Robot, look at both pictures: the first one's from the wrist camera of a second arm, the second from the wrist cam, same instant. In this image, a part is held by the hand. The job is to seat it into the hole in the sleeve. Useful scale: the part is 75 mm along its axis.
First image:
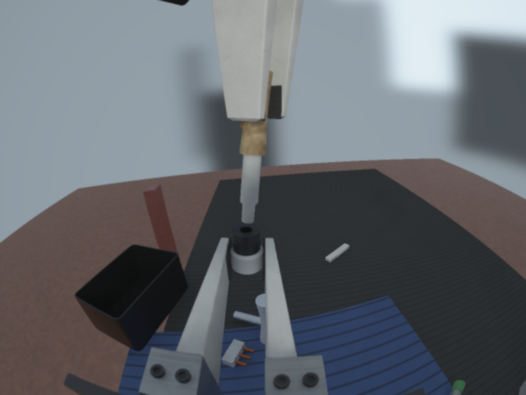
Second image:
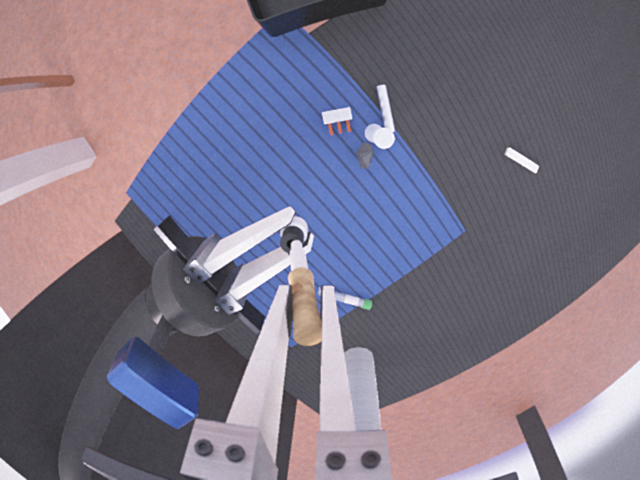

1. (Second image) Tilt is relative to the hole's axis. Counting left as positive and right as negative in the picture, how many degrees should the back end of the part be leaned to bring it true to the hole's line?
9°
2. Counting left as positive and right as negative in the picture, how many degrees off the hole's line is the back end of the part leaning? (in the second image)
-9°
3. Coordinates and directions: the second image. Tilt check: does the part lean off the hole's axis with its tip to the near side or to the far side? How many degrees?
far side, 2°
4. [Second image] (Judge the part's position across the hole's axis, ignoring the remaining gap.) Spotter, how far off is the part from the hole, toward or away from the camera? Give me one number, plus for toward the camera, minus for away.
+2 mm
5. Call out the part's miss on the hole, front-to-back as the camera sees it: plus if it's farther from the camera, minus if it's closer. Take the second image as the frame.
-2 mm
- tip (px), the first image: (247, 221)
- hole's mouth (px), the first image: (245, 229)
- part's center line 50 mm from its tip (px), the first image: (255, 122)
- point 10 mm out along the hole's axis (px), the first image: (245, 212)
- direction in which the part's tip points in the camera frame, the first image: [-0.08, 0.96, 0.26]
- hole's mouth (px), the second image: (291, 244)
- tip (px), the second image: (296, 244)
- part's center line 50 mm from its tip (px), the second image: (303, 296)
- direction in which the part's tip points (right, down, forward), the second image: [-0.14, -0.47, 0.87]
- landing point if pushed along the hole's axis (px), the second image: (296, 242)
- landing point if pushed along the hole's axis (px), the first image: (247, 226)
